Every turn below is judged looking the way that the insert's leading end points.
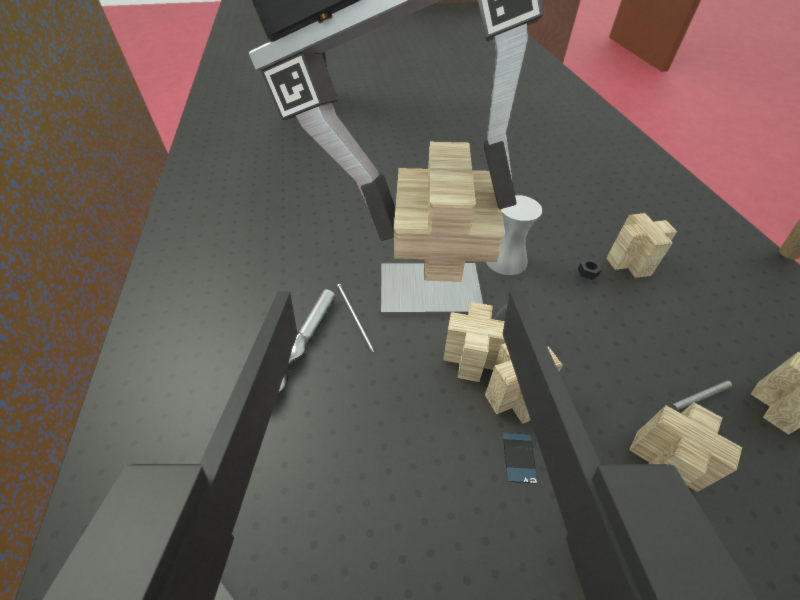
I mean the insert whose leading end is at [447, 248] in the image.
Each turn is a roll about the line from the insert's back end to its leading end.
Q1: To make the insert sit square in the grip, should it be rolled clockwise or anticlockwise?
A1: Clockwise
